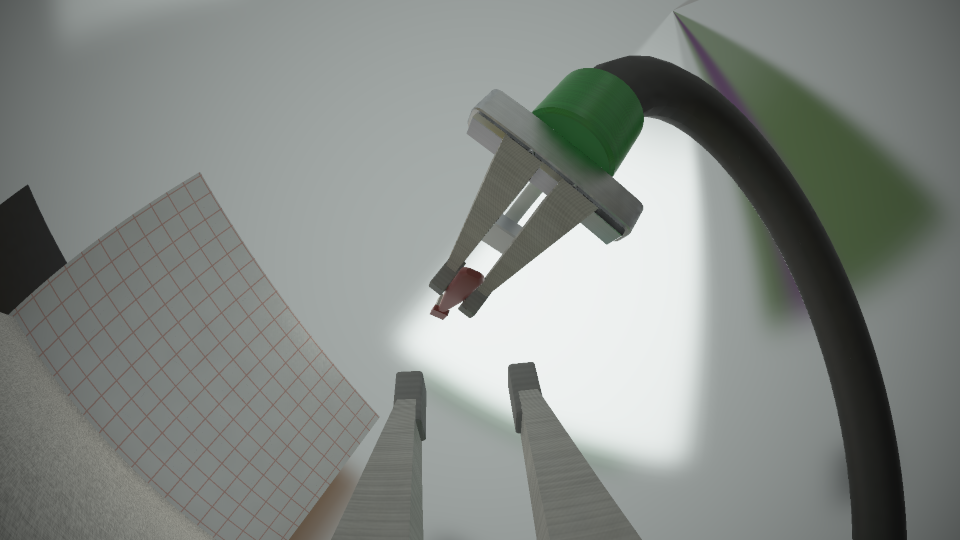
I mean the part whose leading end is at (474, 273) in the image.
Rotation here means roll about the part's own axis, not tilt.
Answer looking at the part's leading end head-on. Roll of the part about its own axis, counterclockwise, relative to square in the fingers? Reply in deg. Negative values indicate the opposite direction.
15

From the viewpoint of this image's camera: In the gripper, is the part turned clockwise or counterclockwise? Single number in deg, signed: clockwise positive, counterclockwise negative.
-15

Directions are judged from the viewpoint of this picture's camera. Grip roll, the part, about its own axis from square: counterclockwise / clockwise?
counterclockwise

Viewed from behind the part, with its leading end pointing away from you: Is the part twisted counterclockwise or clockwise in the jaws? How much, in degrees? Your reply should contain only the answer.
15° clockwise
